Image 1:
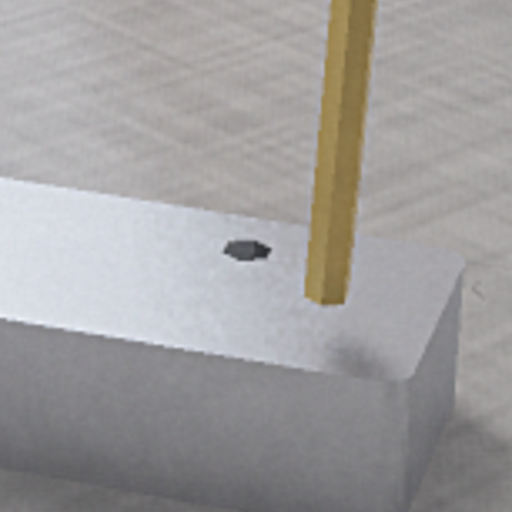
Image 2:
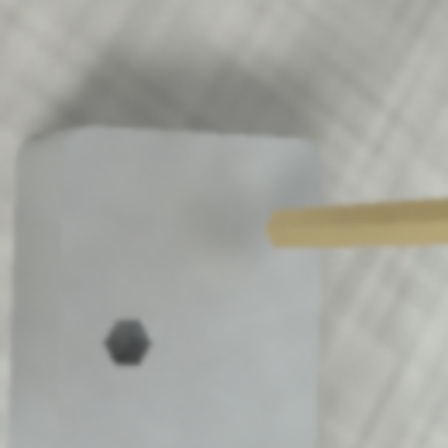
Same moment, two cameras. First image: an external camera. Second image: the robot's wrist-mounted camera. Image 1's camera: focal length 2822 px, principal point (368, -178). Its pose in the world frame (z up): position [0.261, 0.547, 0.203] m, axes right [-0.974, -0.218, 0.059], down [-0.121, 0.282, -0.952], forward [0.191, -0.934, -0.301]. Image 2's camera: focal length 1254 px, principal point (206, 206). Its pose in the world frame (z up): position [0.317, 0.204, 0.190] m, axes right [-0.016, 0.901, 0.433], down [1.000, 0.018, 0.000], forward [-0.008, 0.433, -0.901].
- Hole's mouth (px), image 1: (247, 249)
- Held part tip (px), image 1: (326, 296)
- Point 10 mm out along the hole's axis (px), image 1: (251, 170)
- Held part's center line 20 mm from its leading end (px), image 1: (341, 132)
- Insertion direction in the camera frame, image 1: [-0.06, 0.95, 0.30]
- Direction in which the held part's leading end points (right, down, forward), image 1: [-0.09, 0.93, 0.36]
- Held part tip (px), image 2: (282, 229)
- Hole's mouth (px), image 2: (129, 342)
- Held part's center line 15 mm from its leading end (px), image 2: (356, 225)
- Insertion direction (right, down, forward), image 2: [-0.43, 0.00, 0.90]
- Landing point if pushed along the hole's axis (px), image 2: (263, 228)
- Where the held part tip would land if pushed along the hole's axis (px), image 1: (324, 334)
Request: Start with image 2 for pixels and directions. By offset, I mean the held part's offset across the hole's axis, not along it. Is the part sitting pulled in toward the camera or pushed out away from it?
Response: Pushed out away from the camera, 15.4 mm.
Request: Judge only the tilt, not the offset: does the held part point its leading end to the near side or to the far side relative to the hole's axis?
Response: Near side
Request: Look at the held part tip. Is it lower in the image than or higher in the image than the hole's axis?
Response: Higher
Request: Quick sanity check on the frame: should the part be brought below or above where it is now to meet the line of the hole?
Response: Below
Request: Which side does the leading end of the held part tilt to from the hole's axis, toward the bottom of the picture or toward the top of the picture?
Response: Down
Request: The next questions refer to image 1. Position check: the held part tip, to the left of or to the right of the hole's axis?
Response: Right
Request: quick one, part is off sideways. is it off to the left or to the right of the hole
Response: to the right
